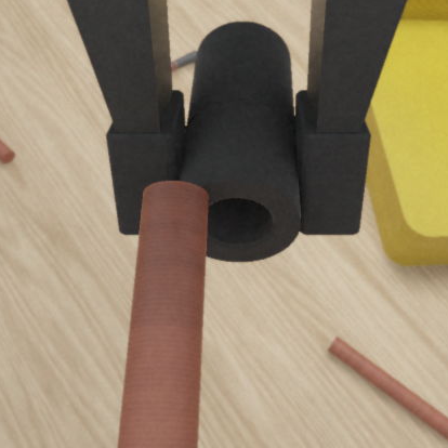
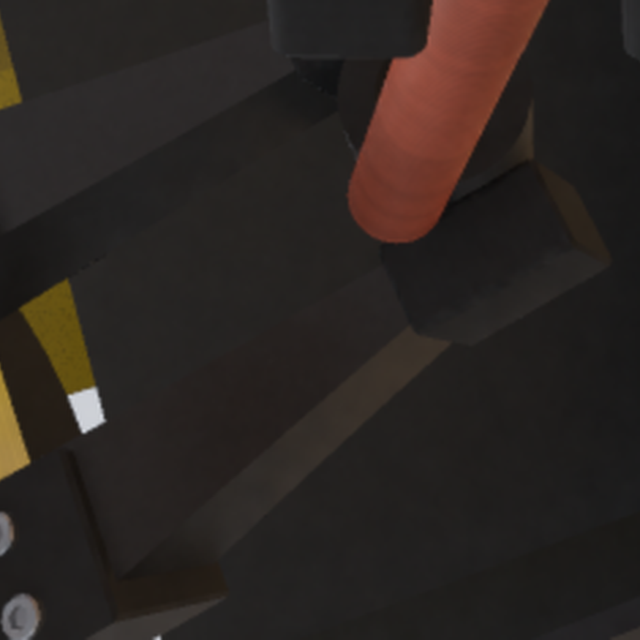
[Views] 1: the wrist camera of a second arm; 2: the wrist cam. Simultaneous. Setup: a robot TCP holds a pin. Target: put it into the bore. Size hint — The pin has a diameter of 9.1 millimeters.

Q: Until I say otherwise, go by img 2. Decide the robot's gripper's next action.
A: Tilt the pin's rear end 16 degrees left and 4 degrees to the near side, pivoting on its tip. Move the pin 6.1 mm right and 9.6 mm to the far side. Then guide it straight in.
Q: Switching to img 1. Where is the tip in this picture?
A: (176, 195)
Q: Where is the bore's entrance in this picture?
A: (237, 224)
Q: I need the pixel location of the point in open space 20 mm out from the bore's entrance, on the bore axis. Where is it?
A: (232, 346)
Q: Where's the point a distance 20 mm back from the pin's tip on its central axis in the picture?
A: (165, 341)
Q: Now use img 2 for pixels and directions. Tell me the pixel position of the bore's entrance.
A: (434, 90)
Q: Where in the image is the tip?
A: (395, 196)
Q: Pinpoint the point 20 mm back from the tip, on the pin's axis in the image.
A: (435, 104)
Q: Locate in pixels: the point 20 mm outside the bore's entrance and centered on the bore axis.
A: (419, 13)
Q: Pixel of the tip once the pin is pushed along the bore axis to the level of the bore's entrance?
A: (397, 200)
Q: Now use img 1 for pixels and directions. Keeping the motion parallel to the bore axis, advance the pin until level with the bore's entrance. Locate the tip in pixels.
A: (177, 188)
